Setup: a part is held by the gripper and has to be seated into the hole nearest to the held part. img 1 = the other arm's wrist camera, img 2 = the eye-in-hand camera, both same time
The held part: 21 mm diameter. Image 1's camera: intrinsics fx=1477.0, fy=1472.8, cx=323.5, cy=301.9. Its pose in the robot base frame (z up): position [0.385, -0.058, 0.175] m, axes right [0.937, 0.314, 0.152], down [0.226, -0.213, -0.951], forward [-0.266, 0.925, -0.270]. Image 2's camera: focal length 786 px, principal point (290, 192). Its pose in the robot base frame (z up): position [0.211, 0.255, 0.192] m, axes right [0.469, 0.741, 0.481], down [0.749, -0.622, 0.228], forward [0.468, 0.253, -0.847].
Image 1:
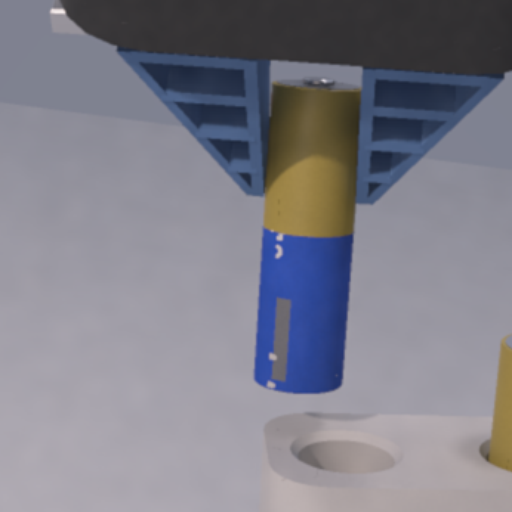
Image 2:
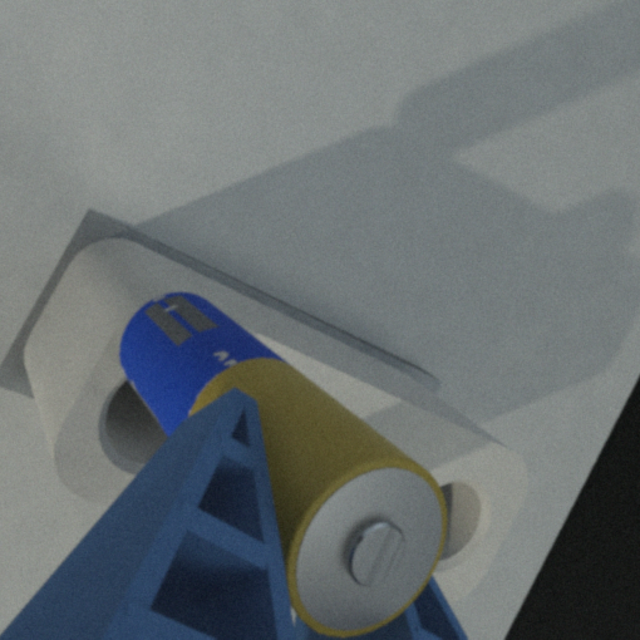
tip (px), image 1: (297, 381)
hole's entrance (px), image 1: (346, 451)
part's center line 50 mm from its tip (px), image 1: (312, 172)
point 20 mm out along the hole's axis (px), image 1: (353, 368)
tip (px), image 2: (173, 345)
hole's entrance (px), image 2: (161, 418)
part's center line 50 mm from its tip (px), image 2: (291, 466)
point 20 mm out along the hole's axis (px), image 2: (190, 467)
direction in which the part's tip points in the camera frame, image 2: [-0.44, -0.15, 0.88]
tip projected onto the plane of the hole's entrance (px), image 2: (159, 326)
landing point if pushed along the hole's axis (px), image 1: (295, 422)
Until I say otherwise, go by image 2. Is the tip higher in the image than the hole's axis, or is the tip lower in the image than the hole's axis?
higher
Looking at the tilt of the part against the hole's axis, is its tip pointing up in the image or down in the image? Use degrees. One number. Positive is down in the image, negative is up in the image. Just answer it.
2
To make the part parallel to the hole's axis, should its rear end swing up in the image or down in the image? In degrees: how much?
down, 2 degrees
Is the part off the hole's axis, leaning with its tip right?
no
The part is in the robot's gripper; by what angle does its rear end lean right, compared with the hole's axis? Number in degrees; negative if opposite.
2
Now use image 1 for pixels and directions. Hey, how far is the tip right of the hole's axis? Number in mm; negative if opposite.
-12.4
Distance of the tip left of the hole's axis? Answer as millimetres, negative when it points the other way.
12.4
